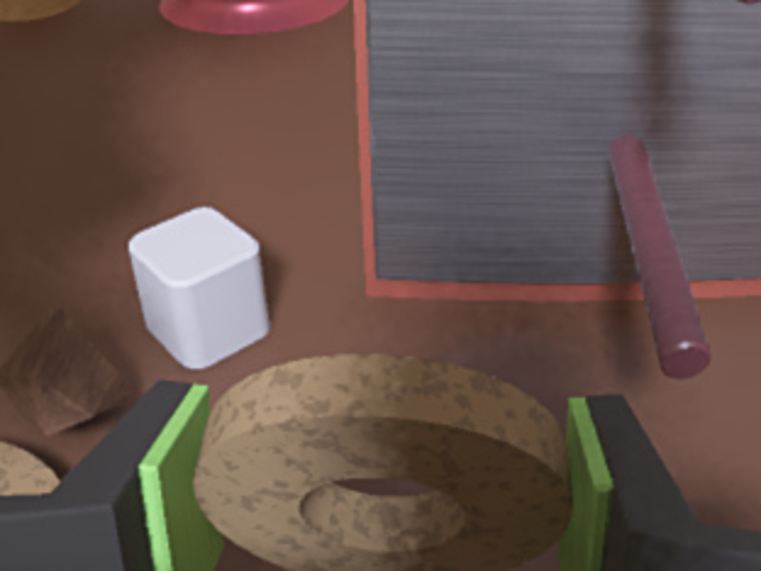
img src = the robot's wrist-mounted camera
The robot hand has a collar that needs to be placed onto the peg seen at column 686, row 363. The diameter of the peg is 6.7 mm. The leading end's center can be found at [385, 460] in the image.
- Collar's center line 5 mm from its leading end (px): [383, 497]
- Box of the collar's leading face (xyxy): [207, 352, 567, 537]
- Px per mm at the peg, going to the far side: 5.5
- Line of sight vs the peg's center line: 45.8 deg
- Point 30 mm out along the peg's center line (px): [734, 554]
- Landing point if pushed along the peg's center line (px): [398, 365]
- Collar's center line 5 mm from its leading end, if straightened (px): [381, 494]

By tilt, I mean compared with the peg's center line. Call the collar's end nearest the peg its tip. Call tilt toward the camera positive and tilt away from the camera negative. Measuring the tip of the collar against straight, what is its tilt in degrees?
+8.3°

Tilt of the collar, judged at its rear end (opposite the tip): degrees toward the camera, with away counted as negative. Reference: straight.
-8.3°
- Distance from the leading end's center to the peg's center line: 36 mm
